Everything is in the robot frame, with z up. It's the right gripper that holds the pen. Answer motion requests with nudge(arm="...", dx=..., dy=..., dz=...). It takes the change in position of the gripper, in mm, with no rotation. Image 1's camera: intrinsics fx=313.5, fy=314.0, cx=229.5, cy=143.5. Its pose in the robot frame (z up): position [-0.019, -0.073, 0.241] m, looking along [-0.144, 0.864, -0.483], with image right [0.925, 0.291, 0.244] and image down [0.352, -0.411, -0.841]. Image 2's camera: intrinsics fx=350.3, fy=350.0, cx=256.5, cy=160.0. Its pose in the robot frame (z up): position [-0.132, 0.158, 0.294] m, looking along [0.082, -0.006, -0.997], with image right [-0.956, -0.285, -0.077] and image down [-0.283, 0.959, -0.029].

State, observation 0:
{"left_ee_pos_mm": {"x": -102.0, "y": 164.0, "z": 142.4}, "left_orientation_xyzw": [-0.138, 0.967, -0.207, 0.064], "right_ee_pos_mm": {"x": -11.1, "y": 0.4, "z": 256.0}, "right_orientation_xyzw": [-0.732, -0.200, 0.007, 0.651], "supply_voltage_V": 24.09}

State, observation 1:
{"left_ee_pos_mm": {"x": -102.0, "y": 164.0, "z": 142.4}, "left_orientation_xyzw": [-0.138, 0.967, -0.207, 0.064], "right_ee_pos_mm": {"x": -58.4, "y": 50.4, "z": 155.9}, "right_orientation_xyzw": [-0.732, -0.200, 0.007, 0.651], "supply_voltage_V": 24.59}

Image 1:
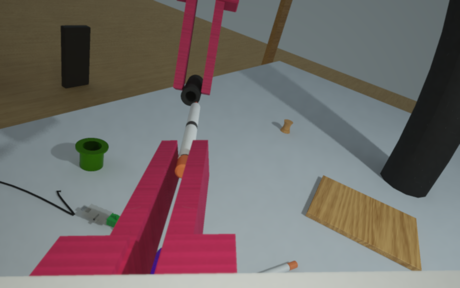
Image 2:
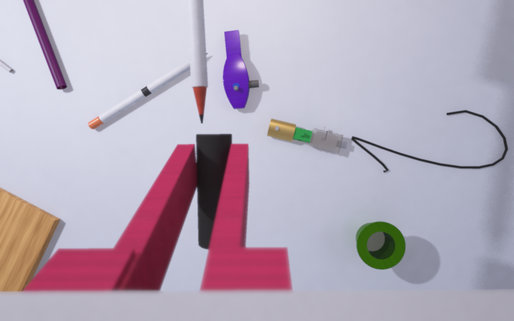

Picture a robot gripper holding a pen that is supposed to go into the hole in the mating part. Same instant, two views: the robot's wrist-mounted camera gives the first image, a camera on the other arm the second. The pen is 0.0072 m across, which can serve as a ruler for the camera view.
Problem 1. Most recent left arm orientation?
[-0.138, 0.967, -0.207, 0.064]
